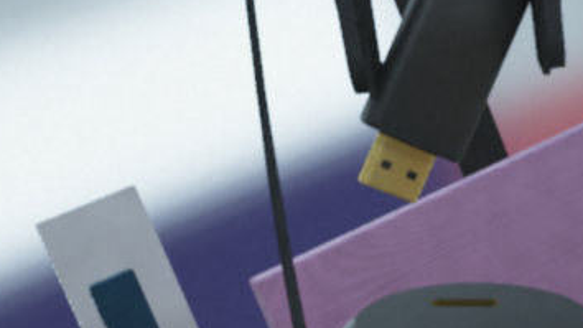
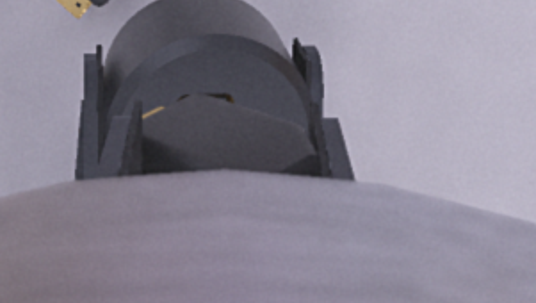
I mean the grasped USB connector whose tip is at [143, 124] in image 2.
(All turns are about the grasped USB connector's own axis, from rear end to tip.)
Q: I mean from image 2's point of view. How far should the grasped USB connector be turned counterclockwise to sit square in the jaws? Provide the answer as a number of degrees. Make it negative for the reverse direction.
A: -19
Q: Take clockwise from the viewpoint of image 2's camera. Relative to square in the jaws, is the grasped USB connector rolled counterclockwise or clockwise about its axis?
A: Counterclockwise
